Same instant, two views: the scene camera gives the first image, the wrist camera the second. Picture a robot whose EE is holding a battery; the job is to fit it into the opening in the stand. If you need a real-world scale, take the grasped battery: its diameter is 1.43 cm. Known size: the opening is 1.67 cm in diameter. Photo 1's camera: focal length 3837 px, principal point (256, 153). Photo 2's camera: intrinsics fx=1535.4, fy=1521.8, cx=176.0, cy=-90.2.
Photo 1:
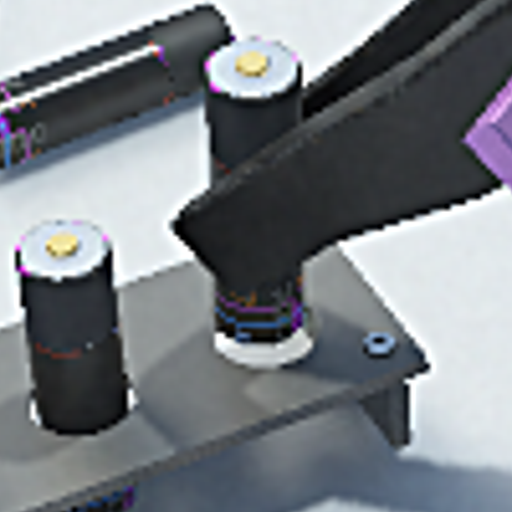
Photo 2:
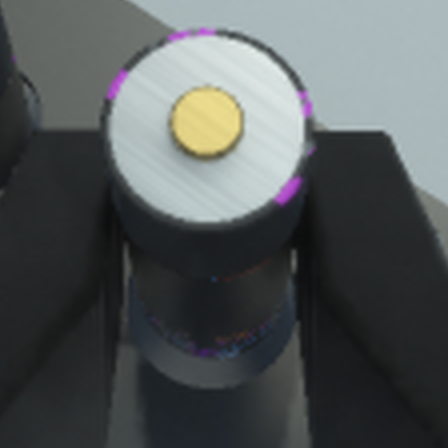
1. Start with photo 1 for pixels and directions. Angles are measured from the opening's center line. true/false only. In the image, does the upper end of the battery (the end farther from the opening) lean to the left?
false
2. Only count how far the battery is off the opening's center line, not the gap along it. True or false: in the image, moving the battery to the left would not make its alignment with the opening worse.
False
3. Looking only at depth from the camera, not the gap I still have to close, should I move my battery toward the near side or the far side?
Toward the near side.
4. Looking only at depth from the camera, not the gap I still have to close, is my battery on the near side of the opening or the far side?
It's on the far side.
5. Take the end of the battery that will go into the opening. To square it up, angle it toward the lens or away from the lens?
Toward the lens
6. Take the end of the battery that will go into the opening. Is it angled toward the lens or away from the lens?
Away from the lens
